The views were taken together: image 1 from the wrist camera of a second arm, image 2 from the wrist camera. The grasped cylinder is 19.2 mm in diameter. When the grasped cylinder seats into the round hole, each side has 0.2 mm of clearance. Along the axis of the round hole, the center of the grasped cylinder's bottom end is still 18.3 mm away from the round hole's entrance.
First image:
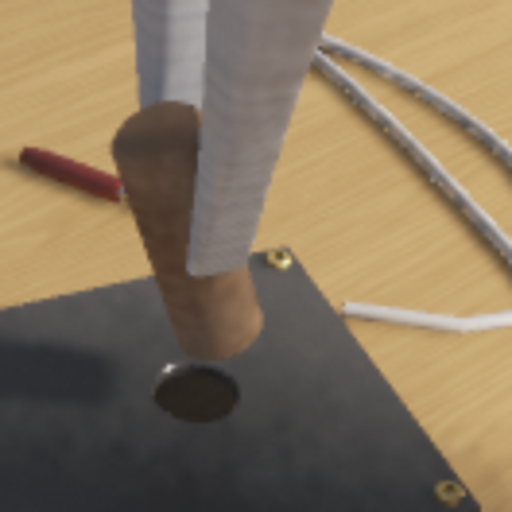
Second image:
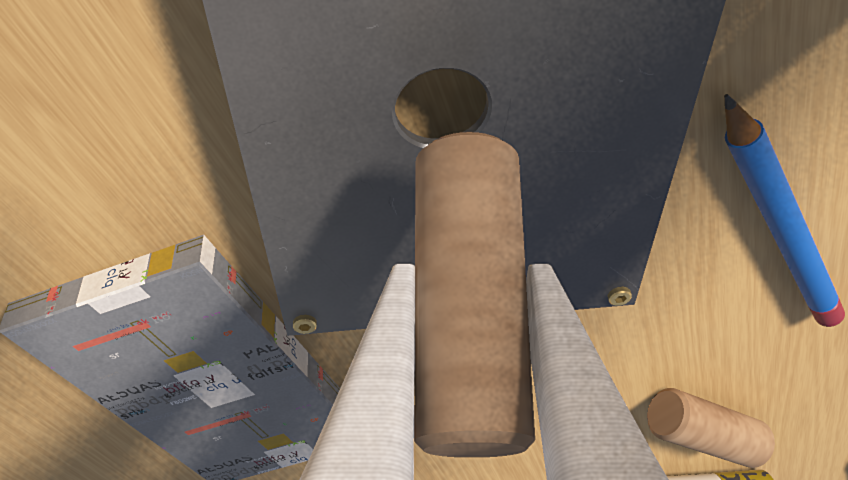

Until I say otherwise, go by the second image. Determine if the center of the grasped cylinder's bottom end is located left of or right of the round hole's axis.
right
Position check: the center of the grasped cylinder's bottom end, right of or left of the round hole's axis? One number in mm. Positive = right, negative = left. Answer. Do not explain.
3.0
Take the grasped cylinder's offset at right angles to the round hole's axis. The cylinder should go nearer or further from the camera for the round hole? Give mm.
Further, 2.6 mm.
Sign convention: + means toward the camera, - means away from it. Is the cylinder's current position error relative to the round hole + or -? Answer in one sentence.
The error is +.
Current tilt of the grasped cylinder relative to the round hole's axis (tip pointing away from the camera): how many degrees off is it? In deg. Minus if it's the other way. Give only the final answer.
-18.3
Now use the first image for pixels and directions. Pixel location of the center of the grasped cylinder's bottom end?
[221, 334]
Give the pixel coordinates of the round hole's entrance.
[195, 391]
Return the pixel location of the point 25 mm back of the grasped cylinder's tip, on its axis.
[193, 246]
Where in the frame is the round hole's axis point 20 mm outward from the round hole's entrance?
[204, 324]
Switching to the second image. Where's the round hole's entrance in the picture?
[442, 110]
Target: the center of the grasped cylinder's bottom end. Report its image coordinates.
[466, 155]
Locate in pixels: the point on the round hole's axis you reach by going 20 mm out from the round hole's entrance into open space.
[454, 174]
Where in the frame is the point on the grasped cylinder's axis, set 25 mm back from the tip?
[470, 280]
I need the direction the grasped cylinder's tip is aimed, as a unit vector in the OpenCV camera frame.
[0.00, -0.91, 0.41]
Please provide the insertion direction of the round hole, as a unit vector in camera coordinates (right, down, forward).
[-0.10, -0.72, 0.68]
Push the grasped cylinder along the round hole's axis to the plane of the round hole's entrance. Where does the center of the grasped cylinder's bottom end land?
[454, 97]
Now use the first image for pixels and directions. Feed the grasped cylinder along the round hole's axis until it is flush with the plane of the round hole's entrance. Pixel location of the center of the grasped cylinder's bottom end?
[212, 395]
